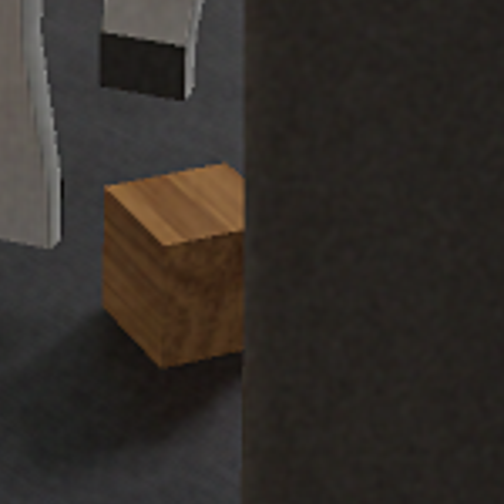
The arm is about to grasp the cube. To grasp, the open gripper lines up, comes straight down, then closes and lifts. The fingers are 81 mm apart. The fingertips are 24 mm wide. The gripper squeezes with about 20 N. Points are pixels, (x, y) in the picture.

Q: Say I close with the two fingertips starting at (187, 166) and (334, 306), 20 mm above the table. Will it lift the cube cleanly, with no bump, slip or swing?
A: Yes
